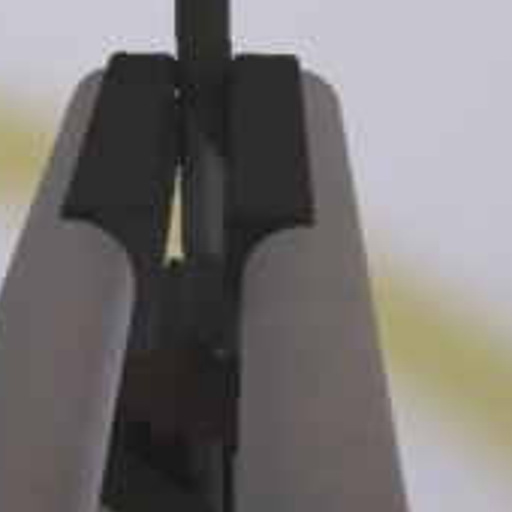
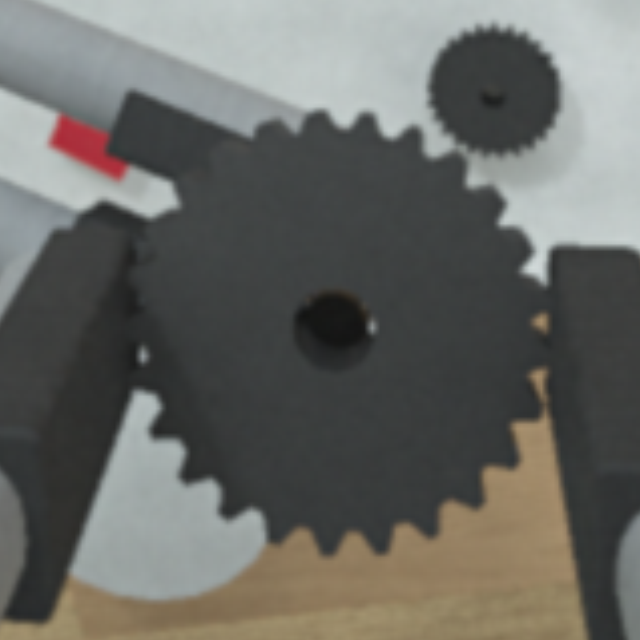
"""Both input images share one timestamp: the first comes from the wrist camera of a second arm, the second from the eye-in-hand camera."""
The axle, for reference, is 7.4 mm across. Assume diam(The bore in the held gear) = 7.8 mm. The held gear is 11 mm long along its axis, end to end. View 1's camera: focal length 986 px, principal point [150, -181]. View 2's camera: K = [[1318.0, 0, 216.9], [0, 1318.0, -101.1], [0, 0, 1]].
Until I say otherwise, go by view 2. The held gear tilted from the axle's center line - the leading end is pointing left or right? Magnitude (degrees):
0°
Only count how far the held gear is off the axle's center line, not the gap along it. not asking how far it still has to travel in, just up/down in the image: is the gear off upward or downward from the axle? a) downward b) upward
b
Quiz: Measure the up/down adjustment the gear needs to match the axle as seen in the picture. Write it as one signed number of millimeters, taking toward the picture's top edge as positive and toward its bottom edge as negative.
-2.1 mm
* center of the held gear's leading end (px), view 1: [226, 337]
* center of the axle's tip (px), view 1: [210, 329]
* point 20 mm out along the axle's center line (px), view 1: [213, 455]
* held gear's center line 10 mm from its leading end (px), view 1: [227, 401]
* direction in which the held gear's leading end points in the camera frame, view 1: [-0.03, -0.99, -0.16]
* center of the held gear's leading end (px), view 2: [339, 308]
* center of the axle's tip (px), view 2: [334, 328]
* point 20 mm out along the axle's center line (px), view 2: [321, 369]
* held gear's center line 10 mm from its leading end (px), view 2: [334, 326]
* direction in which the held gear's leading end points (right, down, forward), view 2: [0.15, 0.13, 0.98]
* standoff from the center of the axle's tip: 1.1 mm
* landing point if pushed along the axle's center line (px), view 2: [340, 307]
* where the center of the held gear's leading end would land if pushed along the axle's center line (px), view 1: [226, 330]
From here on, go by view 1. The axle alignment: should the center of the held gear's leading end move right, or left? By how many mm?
left, 2.2 mm
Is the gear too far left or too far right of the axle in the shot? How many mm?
Right, 2.2 mm
